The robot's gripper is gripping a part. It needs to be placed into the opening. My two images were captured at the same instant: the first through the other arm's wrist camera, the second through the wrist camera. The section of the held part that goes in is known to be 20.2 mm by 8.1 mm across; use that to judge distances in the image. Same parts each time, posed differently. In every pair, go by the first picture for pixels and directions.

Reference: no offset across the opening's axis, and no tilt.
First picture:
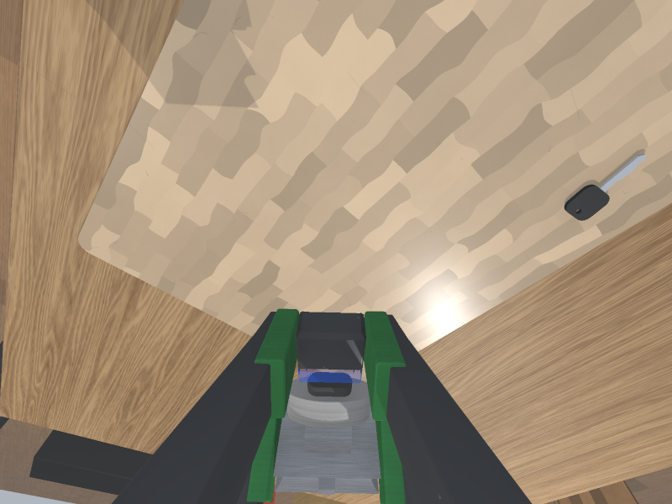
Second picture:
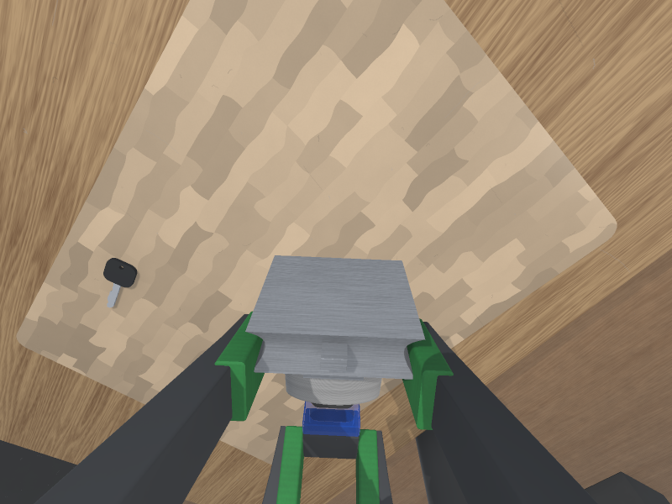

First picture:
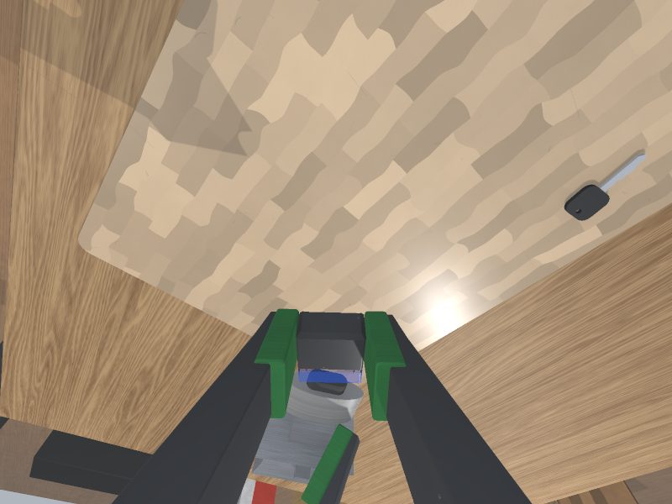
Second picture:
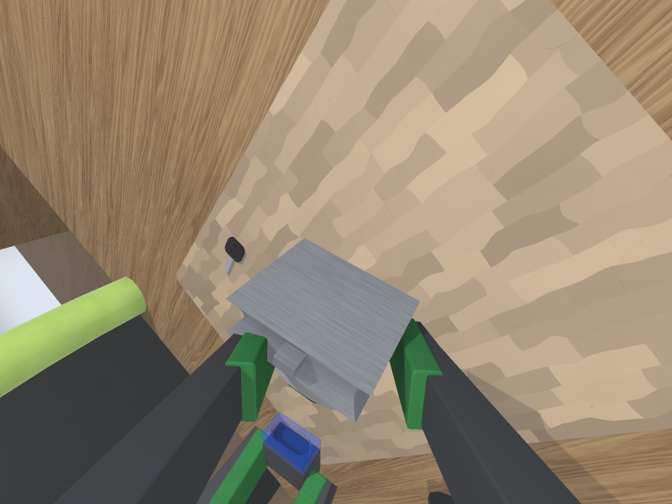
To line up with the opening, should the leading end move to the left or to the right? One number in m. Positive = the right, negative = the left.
+0.001
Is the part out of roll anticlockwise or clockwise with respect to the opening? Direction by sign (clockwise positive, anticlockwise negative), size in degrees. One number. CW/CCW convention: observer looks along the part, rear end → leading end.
-2.8
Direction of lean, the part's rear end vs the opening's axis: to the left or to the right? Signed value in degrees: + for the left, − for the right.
+13.1
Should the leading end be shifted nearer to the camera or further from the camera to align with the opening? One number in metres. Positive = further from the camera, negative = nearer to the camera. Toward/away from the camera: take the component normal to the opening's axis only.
-0.012
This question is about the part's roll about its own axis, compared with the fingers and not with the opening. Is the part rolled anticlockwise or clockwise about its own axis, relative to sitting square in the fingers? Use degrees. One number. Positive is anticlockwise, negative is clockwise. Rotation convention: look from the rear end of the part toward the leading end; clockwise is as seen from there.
-28.7
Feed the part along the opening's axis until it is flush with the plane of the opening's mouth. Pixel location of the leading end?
(329, 347)
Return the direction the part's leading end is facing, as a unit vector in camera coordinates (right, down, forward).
[0.25, -0.83, -0.50]

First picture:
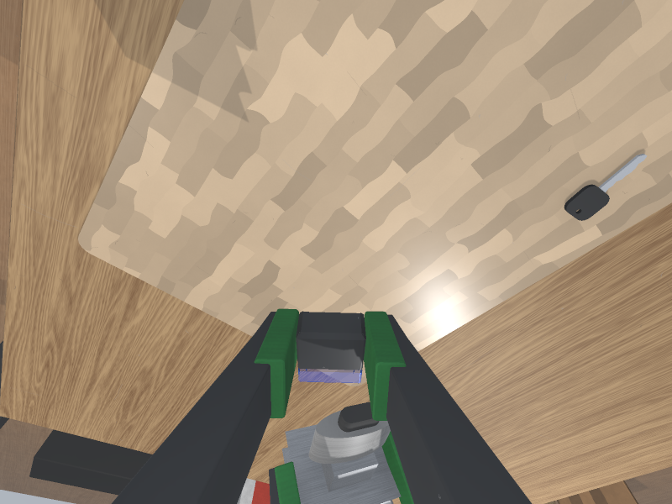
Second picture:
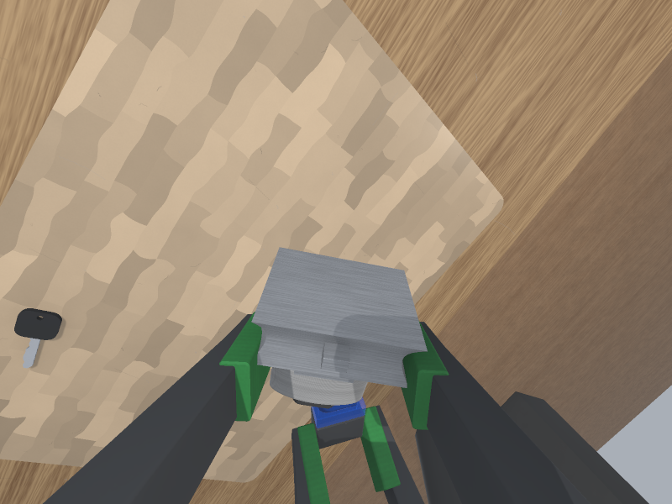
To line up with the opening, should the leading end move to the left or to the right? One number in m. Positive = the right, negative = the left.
-0.015
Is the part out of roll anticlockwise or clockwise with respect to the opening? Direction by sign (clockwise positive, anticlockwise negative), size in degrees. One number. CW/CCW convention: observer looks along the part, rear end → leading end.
+18.6
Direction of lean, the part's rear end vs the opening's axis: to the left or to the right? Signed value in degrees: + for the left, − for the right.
+8.7
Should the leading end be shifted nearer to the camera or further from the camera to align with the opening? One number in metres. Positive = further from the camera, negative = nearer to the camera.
+0.007
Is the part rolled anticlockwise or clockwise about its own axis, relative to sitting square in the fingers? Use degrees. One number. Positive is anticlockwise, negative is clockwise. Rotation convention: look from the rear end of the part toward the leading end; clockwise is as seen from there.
0.0
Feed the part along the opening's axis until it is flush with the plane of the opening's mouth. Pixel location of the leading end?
(365, 386)
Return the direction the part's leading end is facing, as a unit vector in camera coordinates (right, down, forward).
[0.18, -0.84, -0.51]

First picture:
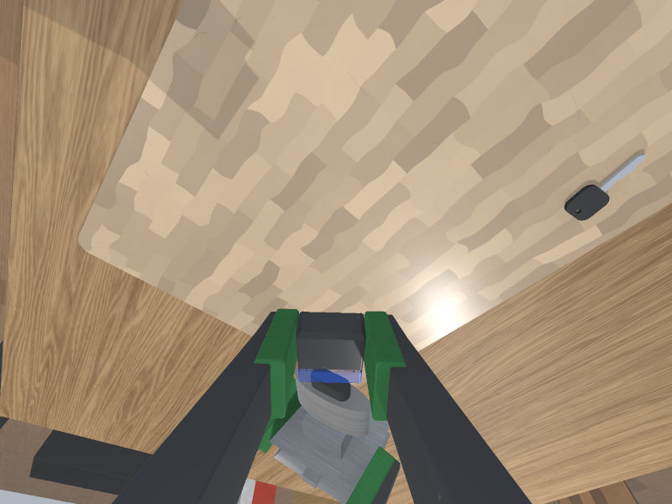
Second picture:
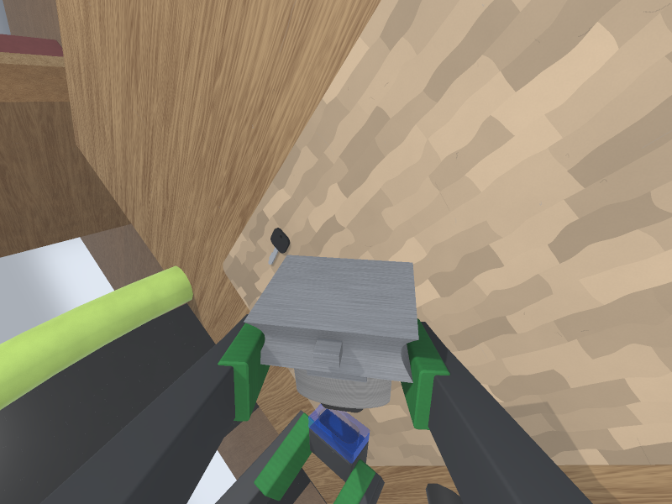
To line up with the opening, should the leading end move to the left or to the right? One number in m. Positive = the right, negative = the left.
0.000
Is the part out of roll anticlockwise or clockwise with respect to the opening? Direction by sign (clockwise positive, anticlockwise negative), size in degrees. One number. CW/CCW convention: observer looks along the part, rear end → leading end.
-29.0
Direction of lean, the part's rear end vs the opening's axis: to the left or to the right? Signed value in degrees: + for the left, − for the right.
-2.9
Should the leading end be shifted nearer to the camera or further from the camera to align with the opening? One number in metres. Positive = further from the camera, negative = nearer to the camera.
-0.003
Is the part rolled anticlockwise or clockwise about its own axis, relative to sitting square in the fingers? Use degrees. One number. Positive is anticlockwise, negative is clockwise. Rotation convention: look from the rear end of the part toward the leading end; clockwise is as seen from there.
-8.5
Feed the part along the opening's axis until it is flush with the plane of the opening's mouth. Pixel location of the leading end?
(330, 363)
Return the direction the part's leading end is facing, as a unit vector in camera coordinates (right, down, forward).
[-0.02, -0.83, -0.55]
